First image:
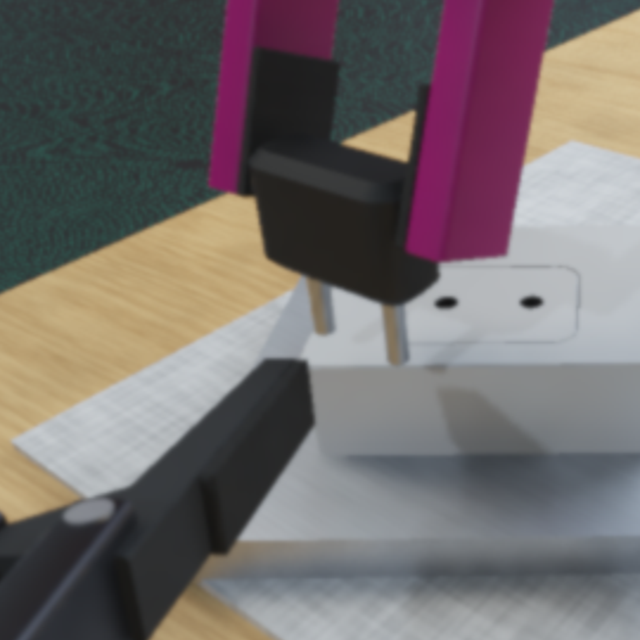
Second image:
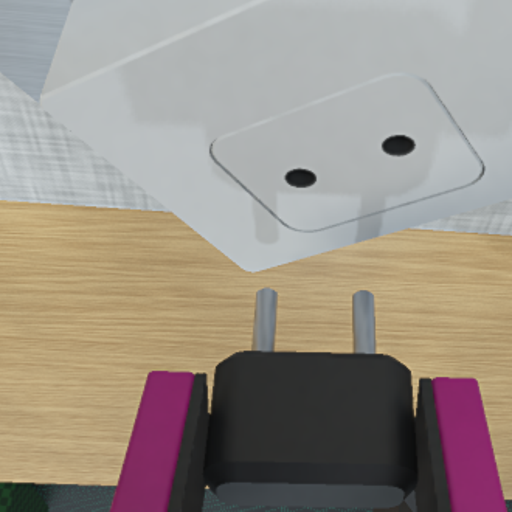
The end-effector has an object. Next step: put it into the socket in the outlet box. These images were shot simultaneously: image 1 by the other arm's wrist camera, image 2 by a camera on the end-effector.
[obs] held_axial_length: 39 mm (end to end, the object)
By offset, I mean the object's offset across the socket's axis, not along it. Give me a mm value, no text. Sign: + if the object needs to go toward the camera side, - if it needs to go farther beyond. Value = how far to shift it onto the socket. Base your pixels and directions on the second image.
33.6
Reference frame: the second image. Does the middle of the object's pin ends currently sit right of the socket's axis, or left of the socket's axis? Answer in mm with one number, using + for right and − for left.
-5.6
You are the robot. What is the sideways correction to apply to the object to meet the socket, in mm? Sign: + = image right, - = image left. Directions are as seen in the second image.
+5.6 mm
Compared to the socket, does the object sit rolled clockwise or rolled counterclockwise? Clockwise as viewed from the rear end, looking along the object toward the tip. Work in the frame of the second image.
clockwise
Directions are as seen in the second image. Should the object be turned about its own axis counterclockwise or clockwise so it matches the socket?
counterclockwise
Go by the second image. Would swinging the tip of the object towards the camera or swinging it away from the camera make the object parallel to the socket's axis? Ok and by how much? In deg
towards, 4°
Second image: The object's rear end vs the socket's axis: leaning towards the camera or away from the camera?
towards
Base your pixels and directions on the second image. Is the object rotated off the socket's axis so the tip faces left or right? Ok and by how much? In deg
0°
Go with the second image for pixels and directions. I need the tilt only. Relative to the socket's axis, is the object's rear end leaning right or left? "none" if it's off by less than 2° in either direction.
none
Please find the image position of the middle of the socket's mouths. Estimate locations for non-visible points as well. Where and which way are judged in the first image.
x=489, y=302
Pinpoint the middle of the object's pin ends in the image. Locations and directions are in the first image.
x=361, y=346
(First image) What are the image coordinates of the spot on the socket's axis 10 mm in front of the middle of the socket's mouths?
x=485, y=263
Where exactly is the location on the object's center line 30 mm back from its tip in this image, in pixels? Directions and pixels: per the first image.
x=344, y=203
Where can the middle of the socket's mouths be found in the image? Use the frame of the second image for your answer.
x=348, y=162
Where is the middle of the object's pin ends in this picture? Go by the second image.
x=315, y=293
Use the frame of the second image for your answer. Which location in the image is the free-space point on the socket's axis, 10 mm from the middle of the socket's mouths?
x=348, y=210
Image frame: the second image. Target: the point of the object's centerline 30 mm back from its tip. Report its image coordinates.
x=311, y=443
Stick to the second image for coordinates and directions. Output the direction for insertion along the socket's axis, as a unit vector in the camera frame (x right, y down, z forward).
[0.02, -0.77, 0.64]
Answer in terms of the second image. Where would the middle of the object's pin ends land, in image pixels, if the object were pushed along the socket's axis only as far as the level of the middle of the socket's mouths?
x=316, y=263
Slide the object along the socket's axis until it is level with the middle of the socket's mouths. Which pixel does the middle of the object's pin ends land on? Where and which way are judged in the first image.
x=366, y=374
